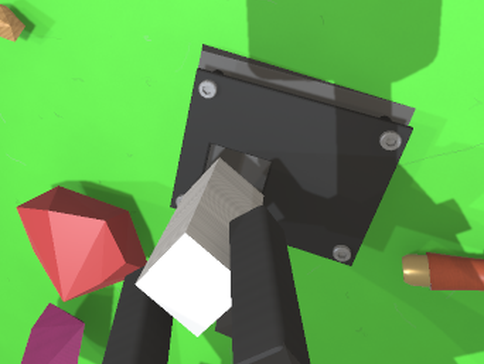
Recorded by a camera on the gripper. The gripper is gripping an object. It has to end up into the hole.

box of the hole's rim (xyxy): [199, 144, 271, 212]
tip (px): (222, 195)
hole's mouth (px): (233, 179)
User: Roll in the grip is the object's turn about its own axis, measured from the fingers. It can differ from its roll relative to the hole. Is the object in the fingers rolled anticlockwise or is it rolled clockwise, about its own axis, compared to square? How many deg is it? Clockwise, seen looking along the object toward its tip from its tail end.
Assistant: anticlockwise, 17°
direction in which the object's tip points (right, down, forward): [0.17, -0.23, 0.96]
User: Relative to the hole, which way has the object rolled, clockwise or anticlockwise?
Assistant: clockwise
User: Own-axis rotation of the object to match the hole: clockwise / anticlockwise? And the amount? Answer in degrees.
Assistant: anticlockwise, 26°
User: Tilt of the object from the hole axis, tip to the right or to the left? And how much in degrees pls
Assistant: left, 1°
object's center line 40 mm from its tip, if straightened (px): (190, 281)
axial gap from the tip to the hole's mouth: 0.0101 m
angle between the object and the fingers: 14°
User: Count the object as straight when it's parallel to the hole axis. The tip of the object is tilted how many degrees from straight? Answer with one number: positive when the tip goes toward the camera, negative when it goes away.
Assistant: -9°
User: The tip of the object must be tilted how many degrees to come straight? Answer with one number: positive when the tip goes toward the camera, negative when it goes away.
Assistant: +9°
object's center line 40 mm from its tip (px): (198, 265)
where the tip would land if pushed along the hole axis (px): (228, 180)
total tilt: 9°
